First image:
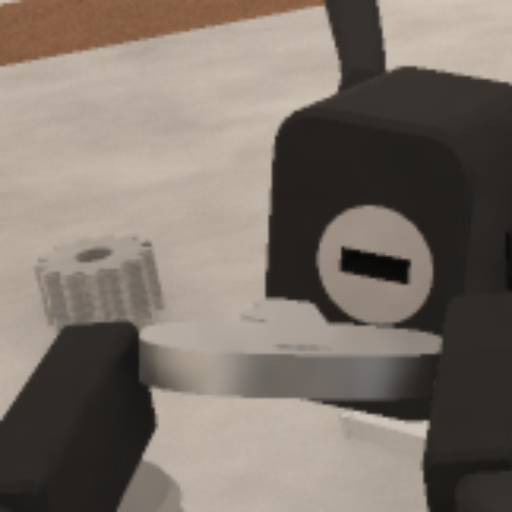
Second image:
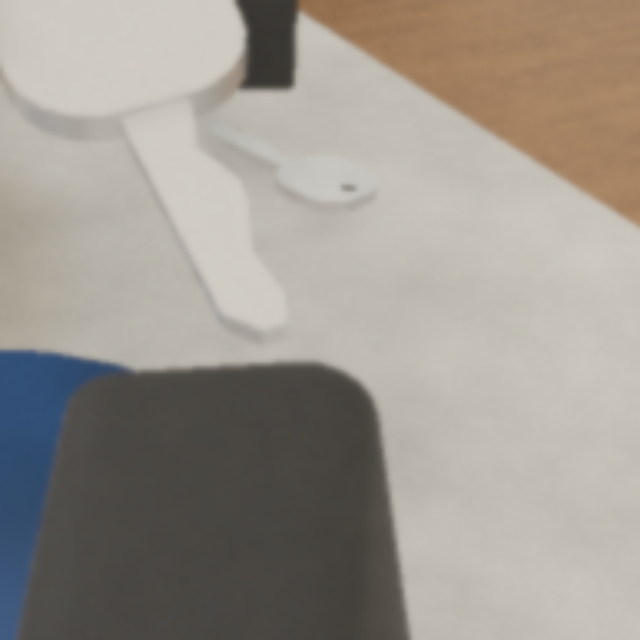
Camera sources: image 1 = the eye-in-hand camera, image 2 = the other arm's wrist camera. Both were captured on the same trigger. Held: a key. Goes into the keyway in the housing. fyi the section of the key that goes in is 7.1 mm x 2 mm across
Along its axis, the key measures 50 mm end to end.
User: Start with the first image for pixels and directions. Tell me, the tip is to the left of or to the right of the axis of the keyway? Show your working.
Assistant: Tip at x=273, y=309, keyway at x=375, y=265
Gap along the axis ≈ 22.2 mm
Pushed straight in, it lands at x=355, y=254
Its miss has a component of 18.8 px to the left
Scale that way ≈ 8.81 px/mm
Offset = 18.8 / 8.81 = 2.1 mm
=> left

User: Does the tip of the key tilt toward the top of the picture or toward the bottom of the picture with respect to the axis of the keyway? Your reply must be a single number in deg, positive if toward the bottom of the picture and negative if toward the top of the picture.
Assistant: 10

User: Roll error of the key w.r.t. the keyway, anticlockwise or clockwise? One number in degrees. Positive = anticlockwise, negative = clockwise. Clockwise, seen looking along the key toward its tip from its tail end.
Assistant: 5

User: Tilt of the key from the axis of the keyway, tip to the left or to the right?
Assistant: left
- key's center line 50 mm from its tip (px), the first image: x=304, y=377
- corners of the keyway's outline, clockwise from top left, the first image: x=341, y=246, x=410, y=260, x=408, y=285, x=339, y=271
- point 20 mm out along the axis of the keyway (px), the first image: x=304, y=316
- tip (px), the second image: x=275, y=334
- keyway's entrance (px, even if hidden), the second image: x=228, y=525
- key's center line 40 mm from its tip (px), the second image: x=110, y=28
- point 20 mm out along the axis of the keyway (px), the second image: x=248, y=361
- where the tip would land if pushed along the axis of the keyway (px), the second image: x=256, y=514

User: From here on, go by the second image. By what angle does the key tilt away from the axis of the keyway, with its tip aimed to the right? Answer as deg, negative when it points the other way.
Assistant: 27

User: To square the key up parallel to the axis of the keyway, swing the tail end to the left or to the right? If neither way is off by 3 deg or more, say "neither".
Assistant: right
